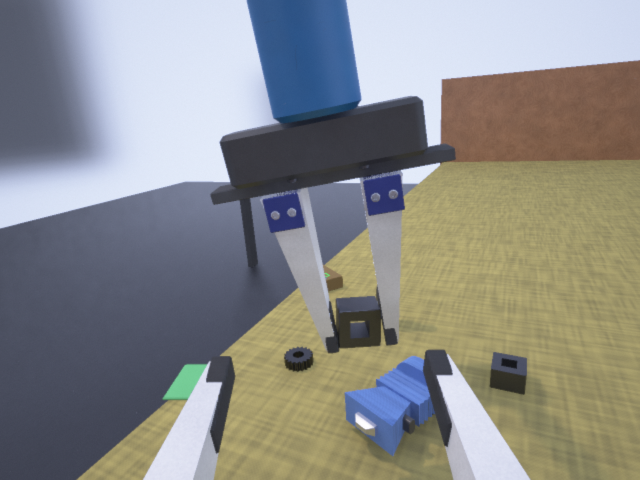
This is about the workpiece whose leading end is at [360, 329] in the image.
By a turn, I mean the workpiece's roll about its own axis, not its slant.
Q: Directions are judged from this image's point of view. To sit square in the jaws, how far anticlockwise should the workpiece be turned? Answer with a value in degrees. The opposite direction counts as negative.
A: 10
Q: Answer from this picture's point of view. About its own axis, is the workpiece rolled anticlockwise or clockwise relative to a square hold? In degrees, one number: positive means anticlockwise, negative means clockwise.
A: -10
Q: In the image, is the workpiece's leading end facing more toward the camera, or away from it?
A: toward
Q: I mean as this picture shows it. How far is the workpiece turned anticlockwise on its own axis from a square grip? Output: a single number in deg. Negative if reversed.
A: -10
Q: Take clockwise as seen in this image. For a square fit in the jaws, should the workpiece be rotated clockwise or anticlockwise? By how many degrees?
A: 10 deg anticlockwise
